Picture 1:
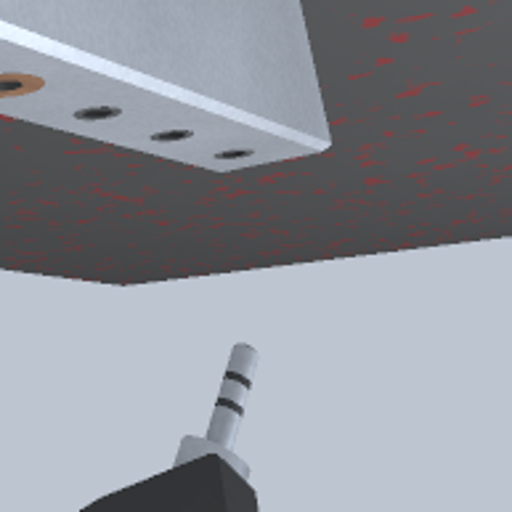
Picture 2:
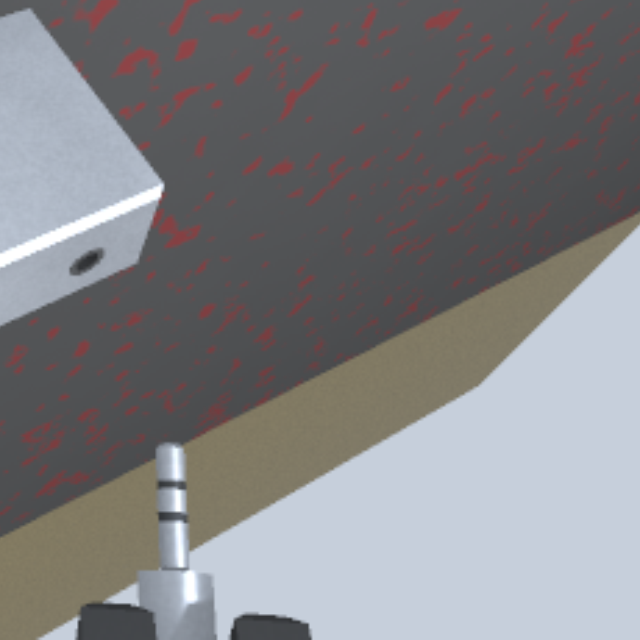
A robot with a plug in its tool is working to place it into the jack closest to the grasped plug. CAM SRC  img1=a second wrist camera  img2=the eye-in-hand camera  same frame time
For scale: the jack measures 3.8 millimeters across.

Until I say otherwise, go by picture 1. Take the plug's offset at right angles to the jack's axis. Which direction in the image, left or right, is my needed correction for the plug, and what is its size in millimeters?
Right, 3 mm
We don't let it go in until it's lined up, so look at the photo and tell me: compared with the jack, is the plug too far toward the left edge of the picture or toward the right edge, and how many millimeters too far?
Toward the left edge, 3 mm
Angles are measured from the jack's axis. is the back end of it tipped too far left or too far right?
left
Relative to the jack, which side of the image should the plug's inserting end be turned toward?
Left
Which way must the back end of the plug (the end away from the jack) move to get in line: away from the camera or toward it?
Away from the camera
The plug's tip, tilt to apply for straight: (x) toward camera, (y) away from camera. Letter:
x
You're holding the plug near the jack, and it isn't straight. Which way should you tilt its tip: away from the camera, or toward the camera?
toward
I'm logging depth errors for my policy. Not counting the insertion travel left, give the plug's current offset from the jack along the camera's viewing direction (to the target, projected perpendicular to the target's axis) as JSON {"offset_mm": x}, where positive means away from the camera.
{"offset_mm": -3}
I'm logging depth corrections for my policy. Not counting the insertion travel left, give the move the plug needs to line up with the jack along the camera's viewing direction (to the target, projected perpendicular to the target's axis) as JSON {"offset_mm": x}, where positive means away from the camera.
{"offset_mm": 3}
